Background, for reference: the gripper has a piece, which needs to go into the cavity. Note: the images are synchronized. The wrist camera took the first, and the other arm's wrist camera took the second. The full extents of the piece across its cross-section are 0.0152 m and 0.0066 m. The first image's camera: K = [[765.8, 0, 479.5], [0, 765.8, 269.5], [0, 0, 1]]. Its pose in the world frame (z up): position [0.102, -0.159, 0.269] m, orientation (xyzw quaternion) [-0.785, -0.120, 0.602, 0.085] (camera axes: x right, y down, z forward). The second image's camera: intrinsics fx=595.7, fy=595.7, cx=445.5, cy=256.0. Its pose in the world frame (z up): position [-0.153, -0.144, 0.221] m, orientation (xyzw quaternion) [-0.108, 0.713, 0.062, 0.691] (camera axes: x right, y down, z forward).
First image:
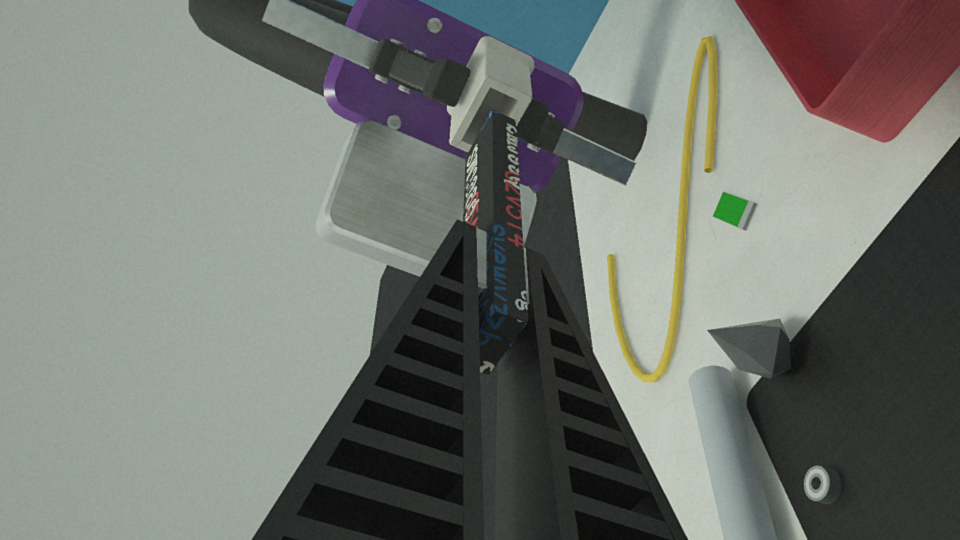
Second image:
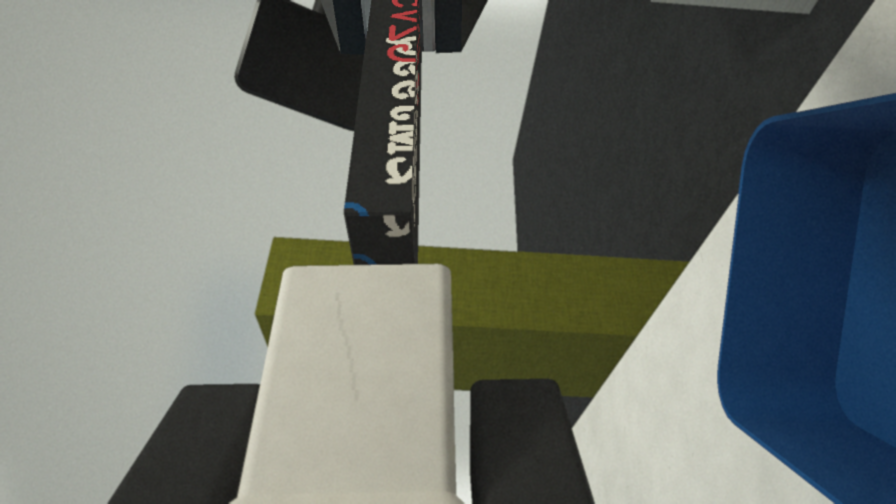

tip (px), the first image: (490, 138)
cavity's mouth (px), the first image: (490, 121)
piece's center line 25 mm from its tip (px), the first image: (490, 190)
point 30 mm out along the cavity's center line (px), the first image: (490, 181)
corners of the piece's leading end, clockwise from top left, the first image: (492, 108), (515, 119), (488, 166), (465, 156)
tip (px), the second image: (383, 263)
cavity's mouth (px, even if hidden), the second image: (378, 335)
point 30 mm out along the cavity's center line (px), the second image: (391, 139)
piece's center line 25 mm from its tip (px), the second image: (393, 119)
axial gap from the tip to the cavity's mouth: 9.2 mm
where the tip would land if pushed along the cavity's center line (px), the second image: (378, 335)
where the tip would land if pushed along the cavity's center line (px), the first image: (490, 121)
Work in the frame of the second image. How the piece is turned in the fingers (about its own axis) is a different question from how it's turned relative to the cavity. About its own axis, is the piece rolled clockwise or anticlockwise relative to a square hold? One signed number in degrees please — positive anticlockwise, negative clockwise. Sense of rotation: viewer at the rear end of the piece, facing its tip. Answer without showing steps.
0
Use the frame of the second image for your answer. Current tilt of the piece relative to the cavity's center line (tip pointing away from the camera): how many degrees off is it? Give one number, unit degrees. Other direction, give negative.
0
